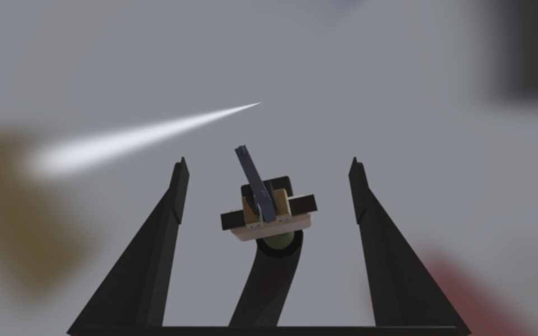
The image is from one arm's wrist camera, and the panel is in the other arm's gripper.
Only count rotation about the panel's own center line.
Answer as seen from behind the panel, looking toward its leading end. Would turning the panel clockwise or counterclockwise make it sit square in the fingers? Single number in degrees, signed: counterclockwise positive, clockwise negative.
13

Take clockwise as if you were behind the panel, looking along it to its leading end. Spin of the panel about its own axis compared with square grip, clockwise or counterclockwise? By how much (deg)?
Clockwise, 13 degrees

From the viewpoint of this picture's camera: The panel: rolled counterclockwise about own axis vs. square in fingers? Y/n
Yes

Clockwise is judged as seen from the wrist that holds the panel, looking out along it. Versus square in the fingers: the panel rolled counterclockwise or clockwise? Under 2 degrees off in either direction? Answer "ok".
Clockwise
